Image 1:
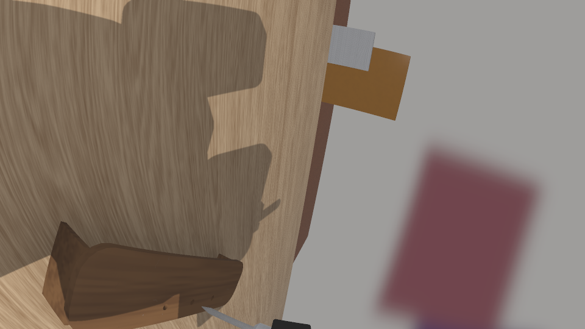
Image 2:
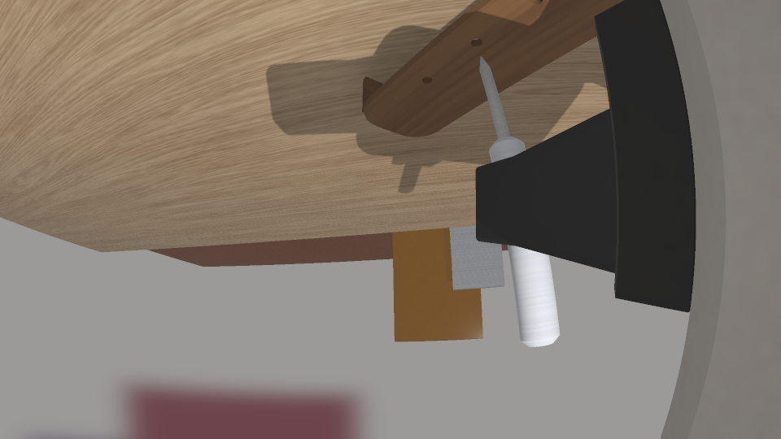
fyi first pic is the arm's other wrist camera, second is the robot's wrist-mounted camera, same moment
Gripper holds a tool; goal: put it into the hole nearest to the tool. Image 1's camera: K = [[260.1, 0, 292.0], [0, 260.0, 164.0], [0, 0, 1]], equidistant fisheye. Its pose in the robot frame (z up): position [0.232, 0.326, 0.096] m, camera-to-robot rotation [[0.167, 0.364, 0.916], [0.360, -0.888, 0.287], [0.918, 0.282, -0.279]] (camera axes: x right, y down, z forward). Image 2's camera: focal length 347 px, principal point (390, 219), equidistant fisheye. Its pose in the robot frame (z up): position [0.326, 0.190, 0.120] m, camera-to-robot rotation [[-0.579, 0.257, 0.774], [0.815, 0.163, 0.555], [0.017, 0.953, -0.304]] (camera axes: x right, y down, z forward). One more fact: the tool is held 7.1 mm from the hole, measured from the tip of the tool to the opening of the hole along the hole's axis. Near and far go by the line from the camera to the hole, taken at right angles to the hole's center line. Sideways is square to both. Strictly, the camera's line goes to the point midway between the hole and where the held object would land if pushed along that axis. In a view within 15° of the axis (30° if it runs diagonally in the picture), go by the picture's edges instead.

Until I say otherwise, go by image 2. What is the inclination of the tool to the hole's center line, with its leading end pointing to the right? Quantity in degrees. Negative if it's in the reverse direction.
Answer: -4
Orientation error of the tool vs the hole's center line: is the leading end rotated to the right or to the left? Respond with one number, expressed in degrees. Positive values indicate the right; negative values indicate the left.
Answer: -4
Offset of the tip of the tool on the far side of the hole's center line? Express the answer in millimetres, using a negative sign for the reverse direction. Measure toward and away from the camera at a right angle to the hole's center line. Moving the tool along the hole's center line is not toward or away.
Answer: 0.7
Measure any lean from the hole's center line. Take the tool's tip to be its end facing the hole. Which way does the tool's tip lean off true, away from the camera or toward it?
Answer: Toward
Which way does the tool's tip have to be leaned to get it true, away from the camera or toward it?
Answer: Away
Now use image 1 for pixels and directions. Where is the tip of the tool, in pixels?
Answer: (202, 306)
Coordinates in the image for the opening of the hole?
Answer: (192, 302)
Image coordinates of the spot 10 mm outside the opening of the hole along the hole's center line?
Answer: (205, 309)
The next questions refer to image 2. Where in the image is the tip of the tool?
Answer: (481, 57)
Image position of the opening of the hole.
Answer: (476, 42)
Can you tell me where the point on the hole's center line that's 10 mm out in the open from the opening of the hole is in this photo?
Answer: (481, 61)
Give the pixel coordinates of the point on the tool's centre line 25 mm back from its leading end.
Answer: (498, 114)
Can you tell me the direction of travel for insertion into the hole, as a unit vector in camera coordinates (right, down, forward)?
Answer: [-0.02, -0.95, 0.30]
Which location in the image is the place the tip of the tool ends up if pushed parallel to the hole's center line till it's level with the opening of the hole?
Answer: (477, 43)
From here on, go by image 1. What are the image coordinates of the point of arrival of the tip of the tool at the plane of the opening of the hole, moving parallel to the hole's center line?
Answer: (192, 301)
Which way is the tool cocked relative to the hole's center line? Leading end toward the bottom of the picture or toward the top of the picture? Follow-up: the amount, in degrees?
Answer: 3 degrees down
